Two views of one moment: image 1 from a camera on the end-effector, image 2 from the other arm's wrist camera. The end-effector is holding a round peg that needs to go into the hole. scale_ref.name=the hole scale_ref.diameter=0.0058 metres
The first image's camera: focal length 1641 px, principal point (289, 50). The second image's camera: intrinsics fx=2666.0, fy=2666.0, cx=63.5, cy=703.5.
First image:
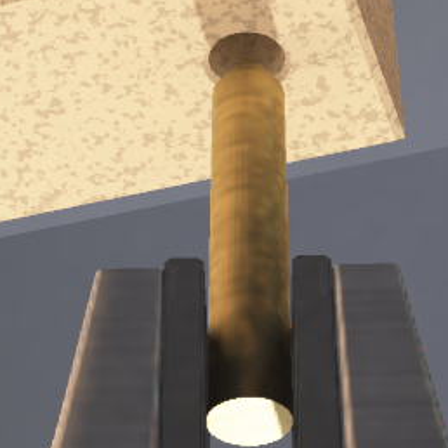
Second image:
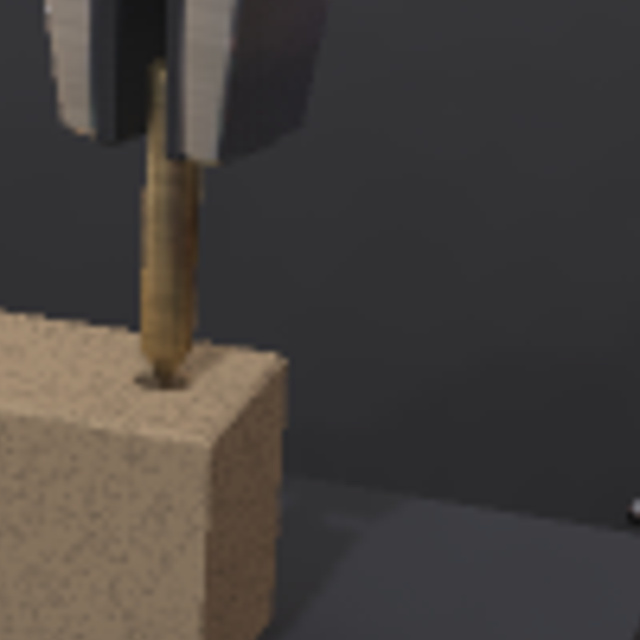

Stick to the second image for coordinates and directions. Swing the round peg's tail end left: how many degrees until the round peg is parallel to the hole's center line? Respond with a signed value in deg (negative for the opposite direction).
1

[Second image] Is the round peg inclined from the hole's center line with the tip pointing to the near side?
yes

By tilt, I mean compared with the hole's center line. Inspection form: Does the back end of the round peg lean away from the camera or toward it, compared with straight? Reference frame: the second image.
The back end leans 2° away from the camera.
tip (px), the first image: (248, 64)
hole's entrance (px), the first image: (246, 63)
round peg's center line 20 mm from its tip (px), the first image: (249, 277)
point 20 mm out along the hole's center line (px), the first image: (249, 280)
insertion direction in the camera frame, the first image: [-0.03, -0.72, 0.69]
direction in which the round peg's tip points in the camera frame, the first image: [-0.02, -0.70, 0.71]
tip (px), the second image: (164, 377)
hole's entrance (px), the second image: (163, 378)
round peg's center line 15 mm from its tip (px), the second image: (171, 231)
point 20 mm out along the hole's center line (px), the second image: (169, 184)
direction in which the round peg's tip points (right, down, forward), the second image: [-0.03, 0.89, 0.46]
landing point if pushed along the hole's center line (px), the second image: (164, 378)
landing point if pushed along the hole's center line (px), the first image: (248, 62)

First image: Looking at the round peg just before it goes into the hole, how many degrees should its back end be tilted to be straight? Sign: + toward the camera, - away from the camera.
-2°

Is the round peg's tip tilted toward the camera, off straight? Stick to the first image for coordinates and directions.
No.
